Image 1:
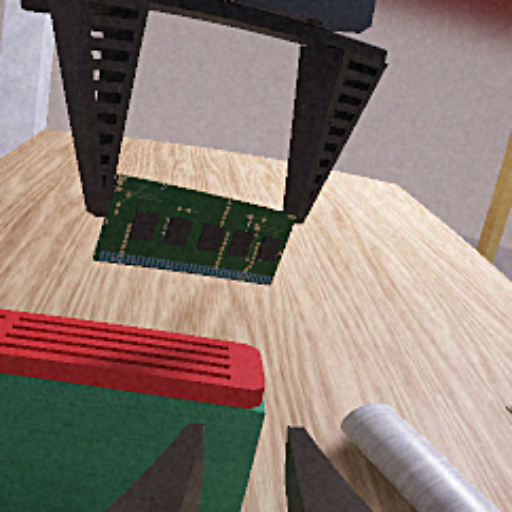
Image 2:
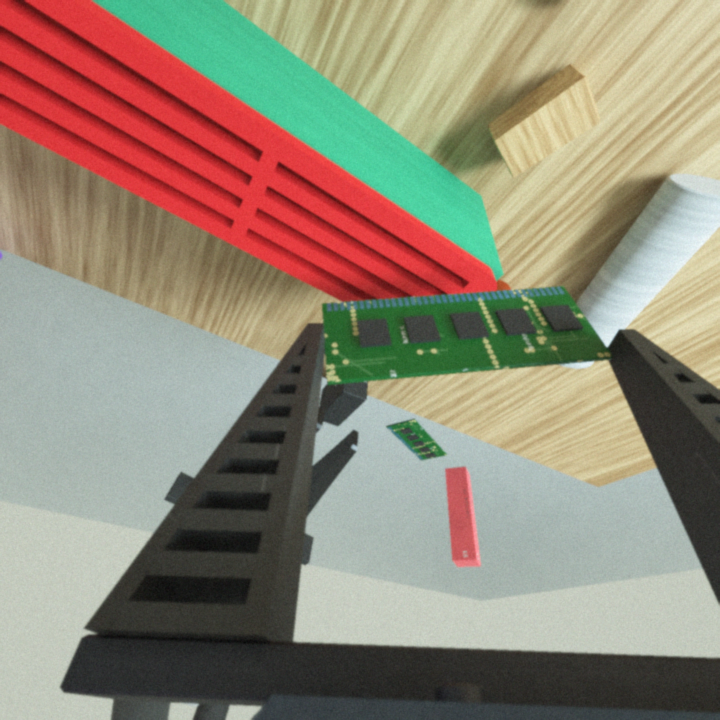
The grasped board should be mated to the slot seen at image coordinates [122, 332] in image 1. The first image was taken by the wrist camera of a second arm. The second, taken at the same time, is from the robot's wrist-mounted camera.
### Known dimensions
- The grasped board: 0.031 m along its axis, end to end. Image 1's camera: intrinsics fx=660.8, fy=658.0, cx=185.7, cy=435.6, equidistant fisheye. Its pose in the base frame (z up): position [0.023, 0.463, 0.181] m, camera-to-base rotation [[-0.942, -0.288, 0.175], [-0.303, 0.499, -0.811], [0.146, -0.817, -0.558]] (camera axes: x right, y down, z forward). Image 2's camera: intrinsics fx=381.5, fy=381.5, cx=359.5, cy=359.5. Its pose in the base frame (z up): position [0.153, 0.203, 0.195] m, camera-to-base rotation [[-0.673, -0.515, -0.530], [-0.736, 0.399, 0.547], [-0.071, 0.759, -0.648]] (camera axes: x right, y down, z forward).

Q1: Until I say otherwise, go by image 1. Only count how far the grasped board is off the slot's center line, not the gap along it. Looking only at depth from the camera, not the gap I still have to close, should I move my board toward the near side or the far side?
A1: Toward the near side.
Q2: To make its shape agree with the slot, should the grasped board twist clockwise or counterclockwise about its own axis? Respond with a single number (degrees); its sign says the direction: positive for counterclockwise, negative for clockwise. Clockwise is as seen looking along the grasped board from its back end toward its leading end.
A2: -32
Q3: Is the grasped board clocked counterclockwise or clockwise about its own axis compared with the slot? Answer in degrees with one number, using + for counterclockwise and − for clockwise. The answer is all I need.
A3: 32
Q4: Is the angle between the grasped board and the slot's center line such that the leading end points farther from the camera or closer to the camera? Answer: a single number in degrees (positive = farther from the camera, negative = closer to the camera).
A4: 0
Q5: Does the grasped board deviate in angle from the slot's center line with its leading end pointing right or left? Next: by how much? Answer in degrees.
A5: Left, 9°
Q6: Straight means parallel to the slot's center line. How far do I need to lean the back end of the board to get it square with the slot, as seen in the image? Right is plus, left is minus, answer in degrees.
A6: -9°
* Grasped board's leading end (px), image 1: (189, 273)
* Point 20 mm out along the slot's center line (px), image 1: (128, 282)
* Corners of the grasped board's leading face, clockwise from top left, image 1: (96, 260), (265, 284), (267, 285), (98, 261)
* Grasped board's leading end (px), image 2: (444, 296)
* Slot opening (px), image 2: (381, 232)
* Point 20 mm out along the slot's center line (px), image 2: (382, 263)
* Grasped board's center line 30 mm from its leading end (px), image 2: (473, 369)
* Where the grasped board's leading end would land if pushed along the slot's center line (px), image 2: (435, 254)
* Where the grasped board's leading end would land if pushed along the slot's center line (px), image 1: (179, 337)
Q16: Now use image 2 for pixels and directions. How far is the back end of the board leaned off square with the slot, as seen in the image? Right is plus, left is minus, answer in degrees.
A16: 7°
